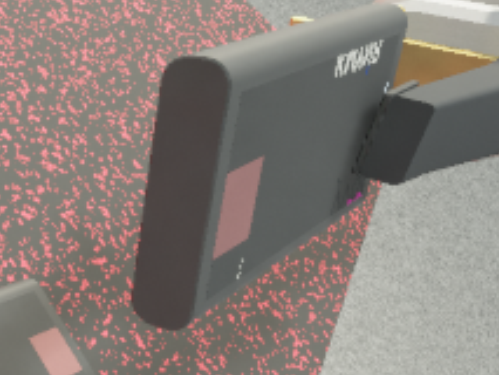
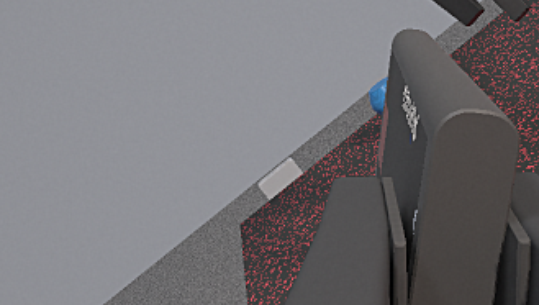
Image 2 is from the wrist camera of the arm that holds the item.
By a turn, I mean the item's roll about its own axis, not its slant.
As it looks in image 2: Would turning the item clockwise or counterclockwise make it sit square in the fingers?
counterclockwise

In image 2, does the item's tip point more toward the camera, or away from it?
away

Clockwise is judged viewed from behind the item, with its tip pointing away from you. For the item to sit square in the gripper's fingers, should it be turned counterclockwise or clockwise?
counterclockwise

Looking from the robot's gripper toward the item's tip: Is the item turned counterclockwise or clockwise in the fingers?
clockwise
